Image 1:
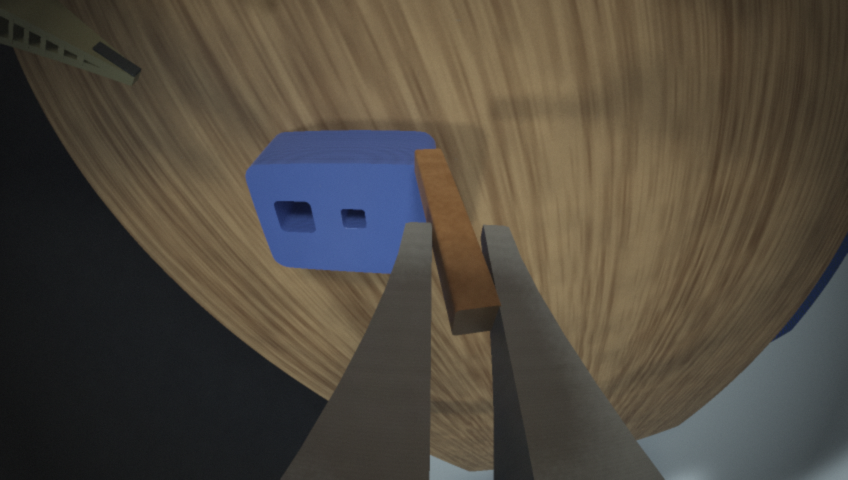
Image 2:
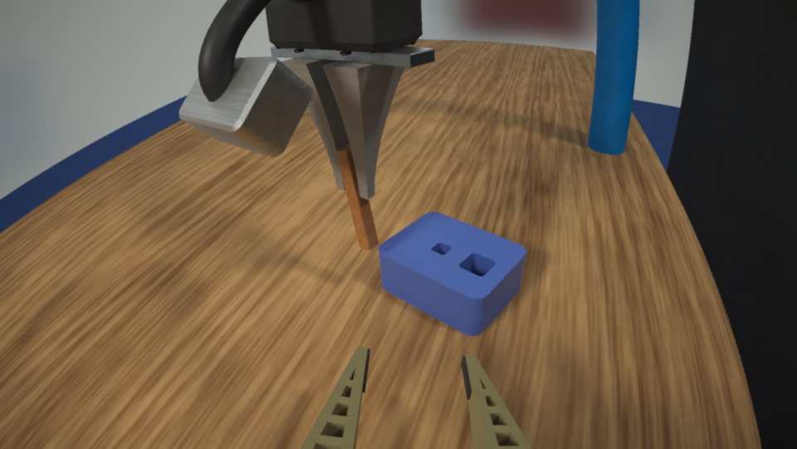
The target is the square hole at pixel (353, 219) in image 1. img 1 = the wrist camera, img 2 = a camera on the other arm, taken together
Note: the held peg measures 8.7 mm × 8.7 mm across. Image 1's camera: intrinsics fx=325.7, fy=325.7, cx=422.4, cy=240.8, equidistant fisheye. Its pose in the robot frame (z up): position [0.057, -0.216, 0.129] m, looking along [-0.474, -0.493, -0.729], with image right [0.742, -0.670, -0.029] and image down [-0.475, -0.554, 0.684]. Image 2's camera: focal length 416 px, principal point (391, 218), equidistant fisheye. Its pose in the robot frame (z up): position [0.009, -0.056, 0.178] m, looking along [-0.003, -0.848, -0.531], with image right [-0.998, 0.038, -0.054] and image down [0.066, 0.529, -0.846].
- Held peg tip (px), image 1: (427, 161)
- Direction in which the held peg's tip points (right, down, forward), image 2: [0.18, 0.88, 0.43]
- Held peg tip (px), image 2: (369, 245)
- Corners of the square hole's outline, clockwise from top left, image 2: (430, 249), (440, 241), (453, 247), (443, 255)
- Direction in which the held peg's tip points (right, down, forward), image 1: [-0.14, -0.68, 0.72]
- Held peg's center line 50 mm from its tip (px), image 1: (464, 281)
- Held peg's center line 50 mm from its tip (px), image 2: (350, 165)
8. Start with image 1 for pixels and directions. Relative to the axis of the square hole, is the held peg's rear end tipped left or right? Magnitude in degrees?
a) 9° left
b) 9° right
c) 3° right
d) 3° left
b
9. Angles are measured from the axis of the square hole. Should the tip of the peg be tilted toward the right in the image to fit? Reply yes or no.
yes
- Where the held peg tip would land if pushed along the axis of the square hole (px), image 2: (370, 256)
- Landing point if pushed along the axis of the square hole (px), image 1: (428, 150)
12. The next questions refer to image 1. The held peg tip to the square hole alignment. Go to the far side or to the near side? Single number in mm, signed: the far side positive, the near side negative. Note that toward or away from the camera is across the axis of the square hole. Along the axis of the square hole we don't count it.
37
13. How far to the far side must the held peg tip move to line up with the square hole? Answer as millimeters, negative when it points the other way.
37
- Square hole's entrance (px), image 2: (441, 248)
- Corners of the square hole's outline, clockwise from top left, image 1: (340, 209), (364, 209), (366, 229), (343, 228)
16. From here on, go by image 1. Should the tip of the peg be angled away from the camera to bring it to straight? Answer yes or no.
no
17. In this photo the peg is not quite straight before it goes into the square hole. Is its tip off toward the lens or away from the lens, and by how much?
Away from the lens, 2°
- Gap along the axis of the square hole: 8 mm
